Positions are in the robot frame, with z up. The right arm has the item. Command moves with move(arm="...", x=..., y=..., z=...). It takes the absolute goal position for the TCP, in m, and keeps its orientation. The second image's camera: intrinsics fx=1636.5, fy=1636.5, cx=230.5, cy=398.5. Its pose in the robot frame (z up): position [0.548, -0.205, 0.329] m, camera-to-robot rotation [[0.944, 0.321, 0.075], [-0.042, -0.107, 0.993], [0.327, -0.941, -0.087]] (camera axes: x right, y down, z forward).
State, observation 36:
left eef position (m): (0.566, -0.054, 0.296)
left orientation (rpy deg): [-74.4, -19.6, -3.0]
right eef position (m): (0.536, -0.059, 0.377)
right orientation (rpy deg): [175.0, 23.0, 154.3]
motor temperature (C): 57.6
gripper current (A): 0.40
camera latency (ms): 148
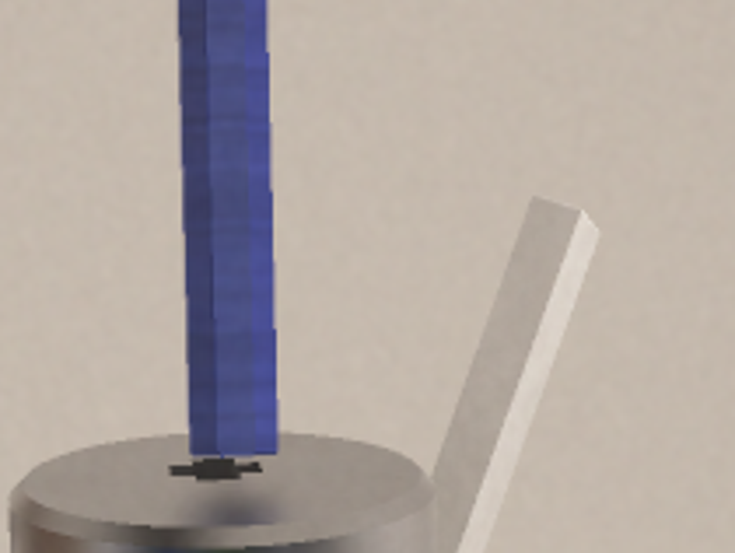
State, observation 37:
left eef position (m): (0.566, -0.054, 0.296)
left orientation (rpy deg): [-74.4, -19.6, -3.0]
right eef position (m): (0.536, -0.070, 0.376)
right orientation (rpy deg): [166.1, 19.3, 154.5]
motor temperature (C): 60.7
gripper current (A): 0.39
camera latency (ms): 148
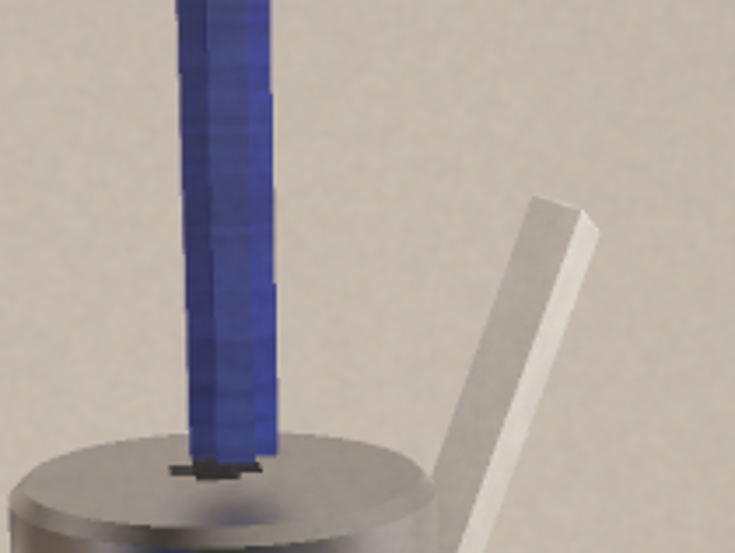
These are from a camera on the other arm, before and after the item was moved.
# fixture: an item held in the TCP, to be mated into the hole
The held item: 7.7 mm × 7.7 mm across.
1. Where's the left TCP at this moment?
(0.566, -0.054, 0.296)
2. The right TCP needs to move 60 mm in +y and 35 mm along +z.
move(arm="right", x=0.536, y=-0.010, z=0.411)
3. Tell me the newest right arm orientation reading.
[166.1, 19.3, 154.5]
